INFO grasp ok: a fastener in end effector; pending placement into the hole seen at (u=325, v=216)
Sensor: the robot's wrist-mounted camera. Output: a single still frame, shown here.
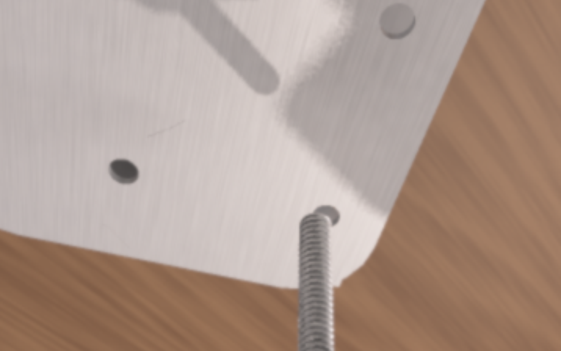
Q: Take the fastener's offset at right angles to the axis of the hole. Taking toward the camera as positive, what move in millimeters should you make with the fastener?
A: -17.6 mm

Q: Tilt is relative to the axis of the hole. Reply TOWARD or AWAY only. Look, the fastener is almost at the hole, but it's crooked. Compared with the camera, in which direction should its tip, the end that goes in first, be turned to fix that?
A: AWAY

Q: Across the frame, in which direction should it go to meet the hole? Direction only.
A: right

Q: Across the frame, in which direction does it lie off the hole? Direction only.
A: left
